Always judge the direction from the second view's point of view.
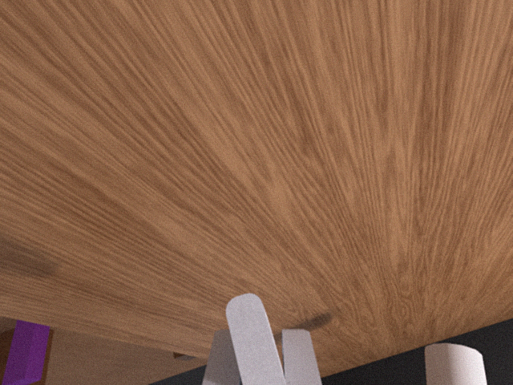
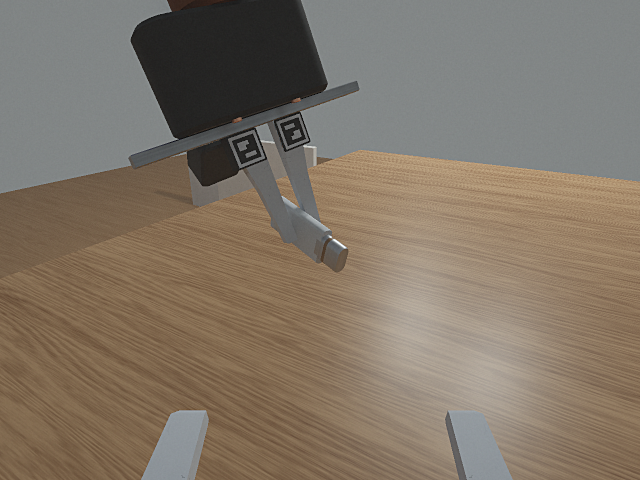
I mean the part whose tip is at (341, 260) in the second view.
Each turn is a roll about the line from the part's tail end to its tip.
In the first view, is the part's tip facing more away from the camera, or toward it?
away

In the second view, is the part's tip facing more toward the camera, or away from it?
toward

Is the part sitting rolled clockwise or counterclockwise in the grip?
clockwise

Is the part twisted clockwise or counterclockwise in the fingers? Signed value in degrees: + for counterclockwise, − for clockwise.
-17
